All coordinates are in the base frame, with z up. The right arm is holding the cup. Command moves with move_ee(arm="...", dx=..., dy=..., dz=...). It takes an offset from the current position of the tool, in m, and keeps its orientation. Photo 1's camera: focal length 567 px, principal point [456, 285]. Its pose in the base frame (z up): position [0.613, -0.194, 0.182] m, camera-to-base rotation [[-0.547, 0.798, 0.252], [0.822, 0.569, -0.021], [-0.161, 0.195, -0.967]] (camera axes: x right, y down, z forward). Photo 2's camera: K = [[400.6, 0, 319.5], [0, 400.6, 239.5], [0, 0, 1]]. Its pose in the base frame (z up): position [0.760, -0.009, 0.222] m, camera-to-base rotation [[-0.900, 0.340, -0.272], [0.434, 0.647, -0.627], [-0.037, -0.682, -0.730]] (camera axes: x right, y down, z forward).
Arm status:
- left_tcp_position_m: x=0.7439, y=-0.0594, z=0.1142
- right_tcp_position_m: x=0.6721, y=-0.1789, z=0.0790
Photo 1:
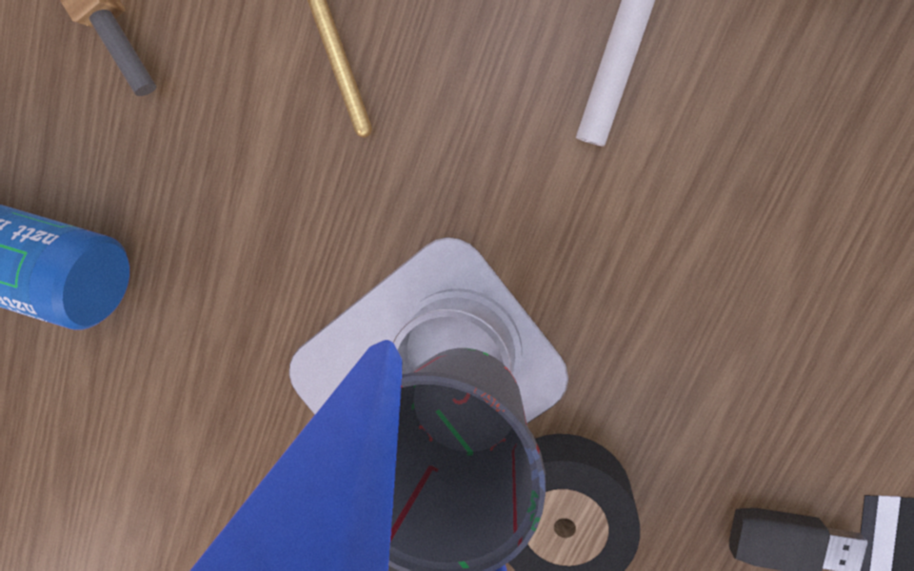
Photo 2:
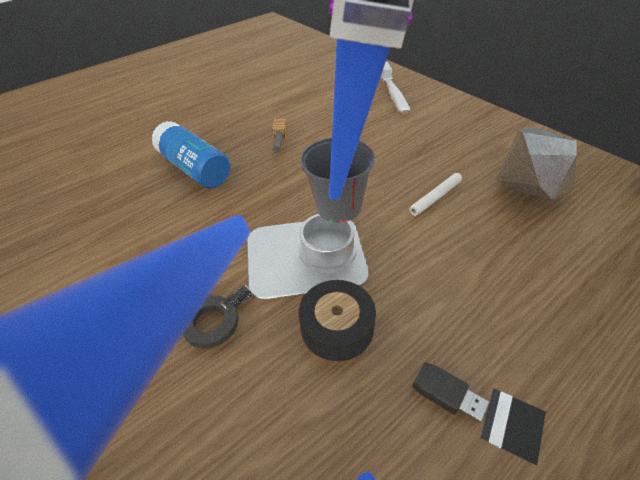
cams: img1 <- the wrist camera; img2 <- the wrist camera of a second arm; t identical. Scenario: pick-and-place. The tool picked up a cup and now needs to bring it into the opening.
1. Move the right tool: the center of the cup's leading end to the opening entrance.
move_ee(arm="right", dx=0.0059, dy=-0.0066, dz=-0.0251)

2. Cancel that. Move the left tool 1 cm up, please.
move_ee(arm="left", dx=0.0000, dy=0.0000, dz=0.0100)
